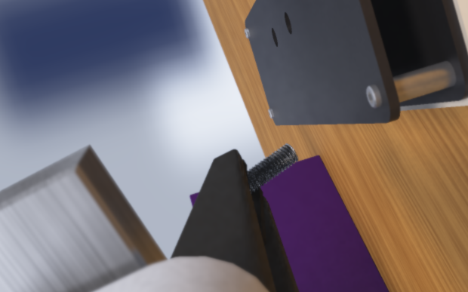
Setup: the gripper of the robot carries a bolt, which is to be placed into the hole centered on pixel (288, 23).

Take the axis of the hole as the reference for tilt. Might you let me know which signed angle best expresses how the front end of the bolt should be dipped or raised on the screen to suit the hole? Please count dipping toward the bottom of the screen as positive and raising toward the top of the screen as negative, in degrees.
+16°
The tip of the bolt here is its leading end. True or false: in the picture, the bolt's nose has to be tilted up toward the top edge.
False
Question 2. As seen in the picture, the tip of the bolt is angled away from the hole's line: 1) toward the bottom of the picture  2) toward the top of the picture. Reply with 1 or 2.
2
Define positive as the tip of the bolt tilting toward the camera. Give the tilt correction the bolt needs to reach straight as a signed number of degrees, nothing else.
10
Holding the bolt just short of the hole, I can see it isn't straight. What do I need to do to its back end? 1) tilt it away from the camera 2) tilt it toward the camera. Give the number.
1
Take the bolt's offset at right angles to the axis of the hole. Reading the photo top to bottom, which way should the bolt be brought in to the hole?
Toward the top
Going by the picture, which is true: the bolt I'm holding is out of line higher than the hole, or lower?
lower
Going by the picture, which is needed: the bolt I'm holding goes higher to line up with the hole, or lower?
higher
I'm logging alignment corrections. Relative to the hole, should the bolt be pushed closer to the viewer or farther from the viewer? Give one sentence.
It should be pushed farther from the viewer.
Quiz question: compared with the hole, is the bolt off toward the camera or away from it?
Toward it
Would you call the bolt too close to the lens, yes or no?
Yes
